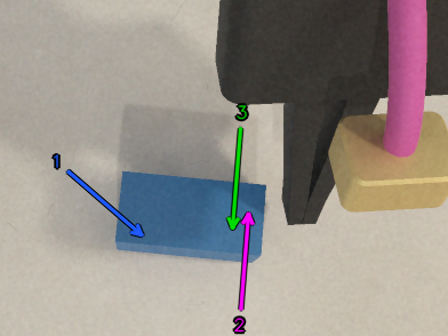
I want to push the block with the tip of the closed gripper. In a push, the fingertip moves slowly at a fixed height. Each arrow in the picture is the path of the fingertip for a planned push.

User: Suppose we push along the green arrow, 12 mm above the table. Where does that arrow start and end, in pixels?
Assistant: From (240, 128) to (232, 227)

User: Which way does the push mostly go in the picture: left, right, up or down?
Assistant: down

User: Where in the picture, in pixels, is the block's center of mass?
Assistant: (189, 218)

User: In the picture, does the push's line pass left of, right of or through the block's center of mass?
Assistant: Right of it

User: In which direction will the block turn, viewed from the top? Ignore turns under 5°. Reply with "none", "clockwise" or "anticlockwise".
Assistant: clockwise
